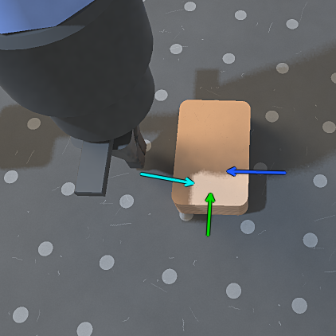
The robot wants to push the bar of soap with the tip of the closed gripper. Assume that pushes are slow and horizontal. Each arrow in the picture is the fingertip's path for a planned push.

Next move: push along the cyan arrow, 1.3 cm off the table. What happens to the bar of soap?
It slides, and turns counterclockwise by about 15° (seen from above).
